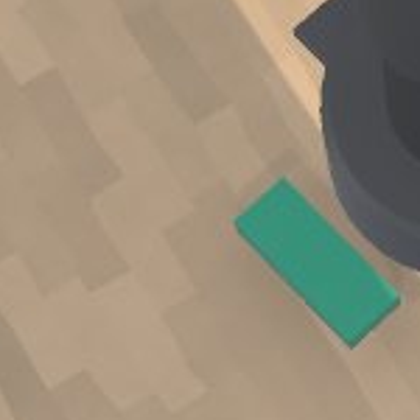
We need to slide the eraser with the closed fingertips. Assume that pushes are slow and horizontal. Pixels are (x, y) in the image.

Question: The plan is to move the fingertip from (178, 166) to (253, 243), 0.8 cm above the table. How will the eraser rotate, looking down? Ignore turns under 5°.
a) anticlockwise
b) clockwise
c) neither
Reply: a
